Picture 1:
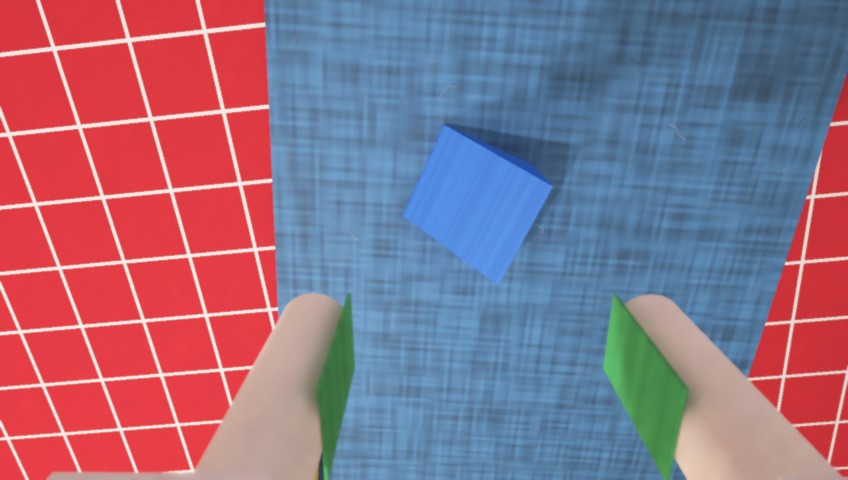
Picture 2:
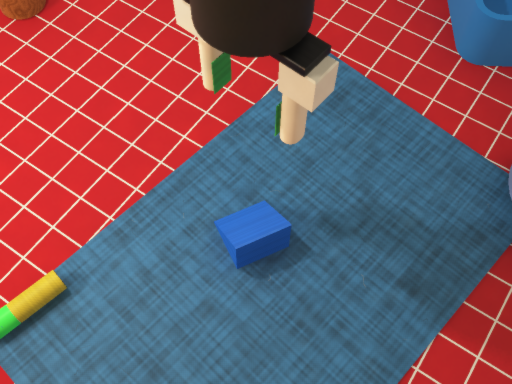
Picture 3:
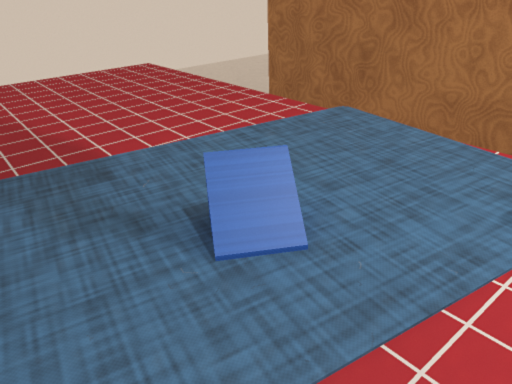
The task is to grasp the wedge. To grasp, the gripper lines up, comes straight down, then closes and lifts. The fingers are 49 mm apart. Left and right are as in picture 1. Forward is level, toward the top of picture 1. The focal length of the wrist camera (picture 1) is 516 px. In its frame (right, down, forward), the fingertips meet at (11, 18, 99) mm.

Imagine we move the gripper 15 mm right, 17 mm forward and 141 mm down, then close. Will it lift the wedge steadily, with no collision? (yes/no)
no
